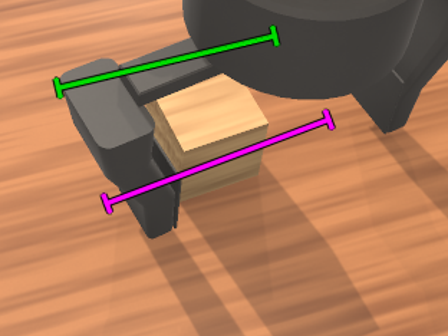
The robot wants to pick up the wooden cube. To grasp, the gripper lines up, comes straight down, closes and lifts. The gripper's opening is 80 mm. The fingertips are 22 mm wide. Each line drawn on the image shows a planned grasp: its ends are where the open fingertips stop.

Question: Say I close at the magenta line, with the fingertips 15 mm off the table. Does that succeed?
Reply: Yes.
